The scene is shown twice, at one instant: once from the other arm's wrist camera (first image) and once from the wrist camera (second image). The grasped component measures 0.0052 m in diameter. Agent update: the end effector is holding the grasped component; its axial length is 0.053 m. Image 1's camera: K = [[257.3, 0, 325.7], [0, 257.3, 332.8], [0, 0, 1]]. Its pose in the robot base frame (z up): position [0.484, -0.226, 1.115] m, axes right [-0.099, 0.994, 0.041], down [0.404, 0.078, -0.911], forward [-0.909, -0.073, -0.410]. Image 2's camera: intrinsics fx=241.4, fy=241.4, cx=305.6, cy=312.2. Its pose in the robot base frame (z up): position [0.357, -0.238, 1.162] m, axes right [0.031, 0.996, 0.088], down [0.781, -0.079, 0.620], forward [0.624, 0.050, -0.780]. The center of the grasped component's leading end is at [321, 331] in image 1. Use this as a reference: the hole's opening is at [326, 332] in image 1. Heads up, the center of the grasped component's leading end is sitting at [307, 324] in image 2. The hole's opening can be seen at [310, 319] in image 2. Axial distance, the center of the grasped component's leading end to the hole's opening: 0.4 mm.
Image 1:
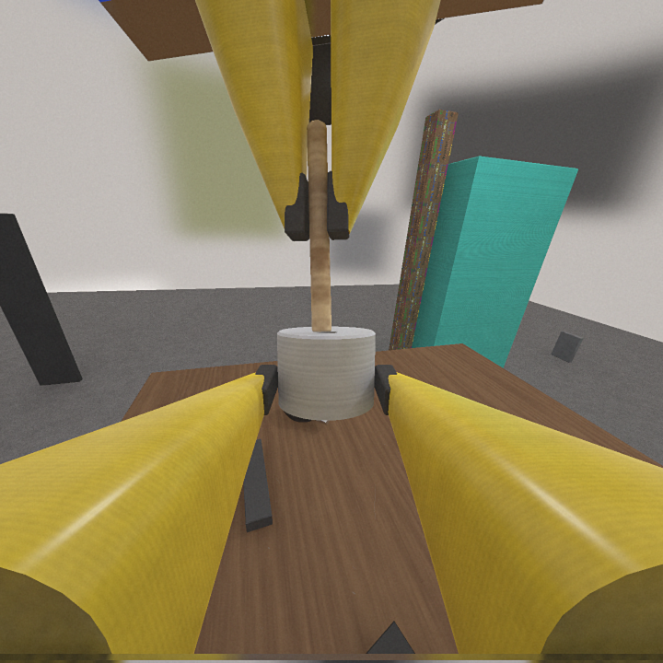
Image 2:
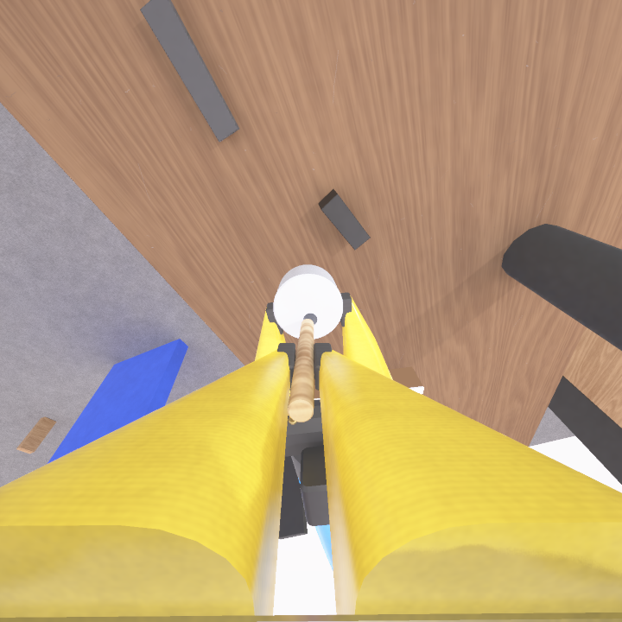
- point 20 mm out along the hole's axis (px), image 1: [326, 256]
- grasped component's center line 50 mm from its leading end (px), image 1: [317, 140]
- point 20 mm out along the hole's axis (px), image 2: [311, 343]
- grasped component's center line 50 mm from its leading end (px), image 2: [301, 401]
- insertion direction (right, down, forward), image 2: [-0.01, -0.36, 0.93]
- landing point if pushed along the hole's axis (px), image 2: [307, 324]
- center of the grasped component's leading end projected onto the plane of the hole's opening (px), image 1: [321, 333]

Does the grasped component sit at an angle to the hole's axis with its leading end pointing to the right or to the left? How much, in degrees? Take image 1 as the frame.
right, 1°

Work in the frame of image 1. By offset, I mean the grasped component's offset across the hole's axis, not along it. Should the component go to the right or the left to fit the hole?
It should go to the right.

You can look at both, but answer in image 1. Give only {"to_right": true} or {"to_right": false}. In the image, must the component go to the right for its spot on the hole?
{"to_right": true}

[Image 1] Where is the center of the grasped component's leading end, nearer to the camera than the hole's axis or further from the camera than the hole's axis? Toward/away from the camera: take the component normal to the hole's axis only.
nearer

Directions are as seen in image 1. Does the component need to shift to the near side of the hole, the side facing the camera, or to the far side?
far

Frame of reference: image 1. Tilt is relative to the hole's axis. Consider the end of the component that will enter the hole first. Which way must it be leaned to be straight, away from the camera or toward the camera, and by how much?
Away from the camera, 6°

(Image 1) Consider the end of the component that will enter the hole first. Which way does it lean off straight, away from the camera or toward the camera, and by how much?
Toward the camera, 6°
